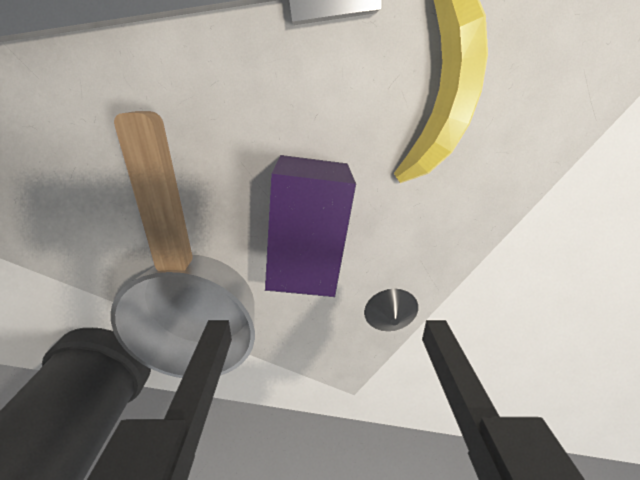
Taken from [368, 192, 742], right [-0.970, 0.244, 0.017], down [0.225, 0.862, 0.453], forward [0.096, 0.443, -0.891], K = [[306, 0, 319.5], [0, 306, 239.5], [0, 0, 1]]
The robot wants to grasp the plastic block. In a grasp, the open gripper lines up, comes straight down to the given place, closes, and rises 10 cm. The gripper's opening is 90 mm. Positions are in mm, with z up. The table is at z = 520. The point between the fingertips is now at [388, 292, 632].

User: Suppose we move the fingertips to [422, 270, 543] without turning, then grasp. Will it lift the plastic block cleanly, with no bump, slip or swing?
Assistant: No.

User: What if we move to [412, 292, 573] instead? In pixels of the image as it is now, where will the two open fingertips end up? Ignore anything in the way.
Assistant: [218, 269] and [357, 270]

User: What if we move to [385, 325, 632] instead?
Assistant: [260, 373] and [434, 372]

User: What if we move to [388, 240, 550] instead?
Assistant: [232, 175] and [374, 176]

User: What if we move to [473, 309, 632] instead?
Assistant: [89, 384] and [263, 383]
